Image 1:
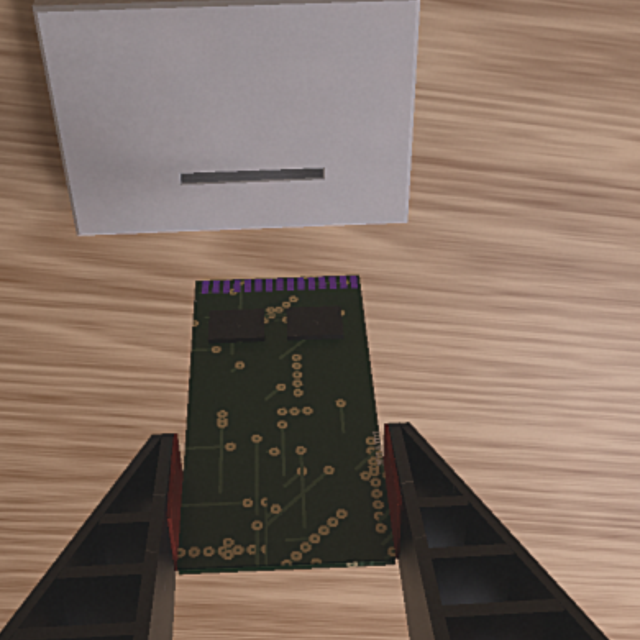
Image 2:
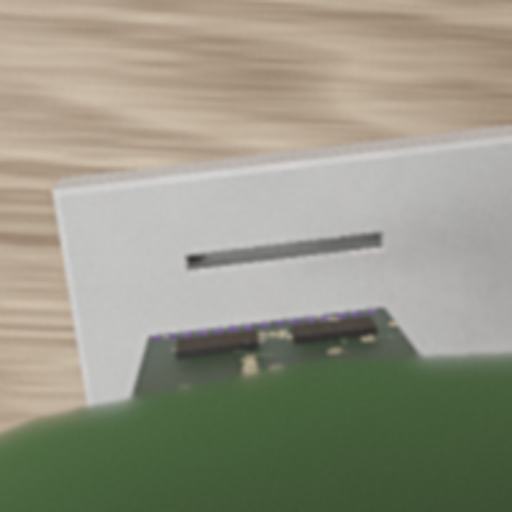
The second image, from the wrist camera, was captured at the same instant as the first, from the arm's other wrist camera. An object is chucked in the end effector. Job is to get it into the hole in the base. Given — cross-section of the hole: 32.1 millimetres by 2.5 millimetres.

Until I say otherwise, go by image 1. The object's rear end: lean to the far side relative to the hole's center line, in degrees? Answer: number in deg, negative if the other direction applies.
5
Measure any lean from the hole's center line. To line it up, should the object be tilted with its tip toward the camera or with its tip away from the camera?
Tilt it 5° with its tip away from the camera.
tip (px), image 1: (277, 280)
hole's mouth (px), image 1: (252, 176)
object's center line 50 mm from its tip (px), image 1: (284, 489)
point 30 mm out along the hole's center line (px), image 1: (252, 249)
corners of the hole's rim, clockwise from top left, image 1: (179, 173), (323, 168), (323, 178), (181, 183)
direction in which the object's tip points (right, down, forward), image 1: [-0.05, -0.69, 0.72]
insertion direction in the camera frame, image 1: [-0.05, -0.62, 0.78]
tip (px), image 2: (267, 326)
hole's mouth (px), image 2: (285, 252)
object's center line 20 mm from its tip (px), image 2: (273, 358)
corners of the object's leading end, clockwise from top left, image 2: (148, 335), (384, 306), (385, 318), (150, 347)
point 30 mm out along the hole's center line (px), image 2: (296, 298)
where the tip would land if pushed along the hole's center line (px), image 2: (257, 257)
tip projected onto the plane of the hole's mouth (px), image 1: (273, 174)
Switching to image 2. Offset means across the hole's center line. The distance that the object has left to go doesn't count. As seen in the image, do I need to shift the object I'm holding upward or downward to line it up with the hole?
upward
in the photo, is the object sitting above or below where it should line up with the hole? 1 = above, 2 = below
2
